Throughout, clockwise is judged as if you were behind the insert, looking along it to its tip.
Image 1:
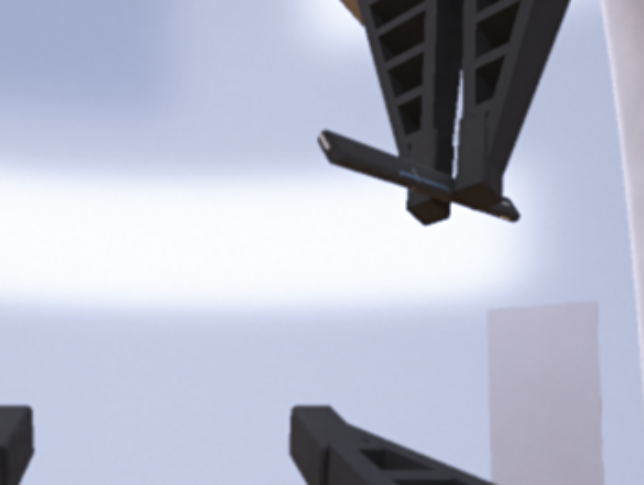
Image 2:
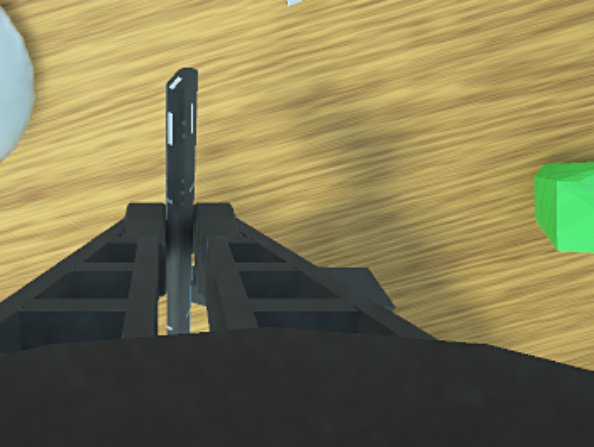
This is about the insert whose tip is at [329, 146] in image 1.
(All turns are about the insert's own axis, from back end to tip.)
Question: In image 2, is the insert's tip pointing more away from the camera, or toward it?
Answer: away

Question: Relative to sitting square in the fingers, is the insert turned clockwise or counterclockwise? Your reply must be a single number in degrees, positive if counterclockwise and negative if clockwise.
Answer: -22
